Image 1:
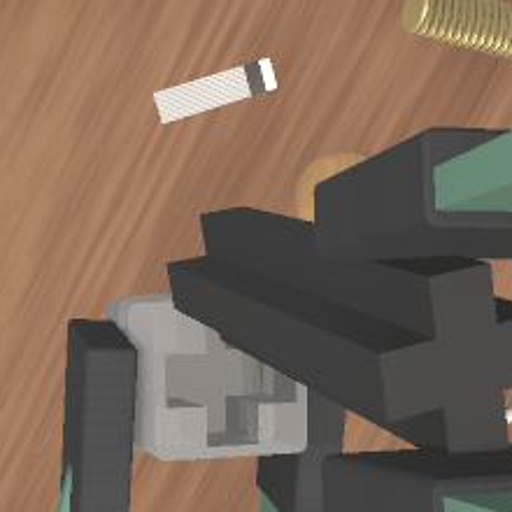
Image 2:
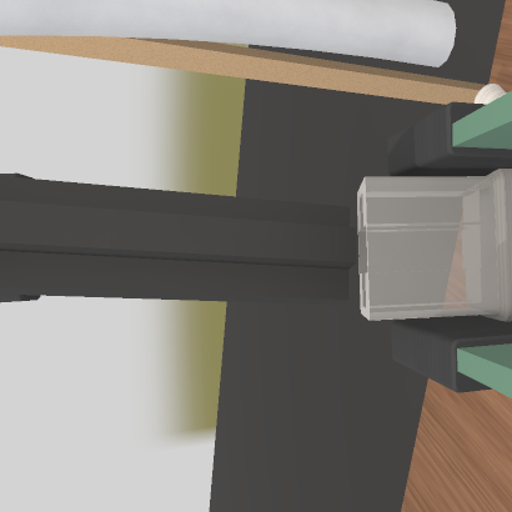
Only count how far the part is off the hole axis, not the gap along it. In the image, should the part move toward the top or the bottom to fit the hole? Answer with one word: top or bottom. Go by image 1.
bottom
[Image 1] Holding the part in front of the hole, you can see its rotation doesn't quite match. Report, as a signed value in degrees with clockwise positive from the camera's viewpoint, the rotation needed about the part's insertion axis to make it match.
+11 degrees
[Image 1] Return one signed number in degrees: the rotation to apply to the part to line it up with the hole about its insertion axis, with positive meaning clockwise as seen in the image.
11
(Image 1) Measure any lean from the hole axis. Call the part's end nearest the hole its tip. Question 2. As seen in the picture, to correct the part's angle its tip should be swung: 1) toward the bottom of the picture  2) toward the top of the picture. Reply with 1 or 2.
1
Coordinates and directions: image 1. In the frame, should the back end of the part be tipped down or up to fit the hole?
up
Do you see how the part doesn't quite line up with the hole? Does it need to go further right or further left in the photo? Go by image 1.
It needs to go further right.
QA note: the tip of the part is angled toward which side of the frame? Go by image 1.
Left
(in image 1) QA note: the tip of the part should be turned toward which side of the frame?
Right
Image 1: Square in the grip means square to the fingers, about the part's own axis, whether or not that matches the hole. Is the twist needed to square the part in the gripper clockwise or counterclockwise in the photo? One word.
clockwise
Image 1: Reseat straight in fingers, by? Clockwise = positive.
+12°
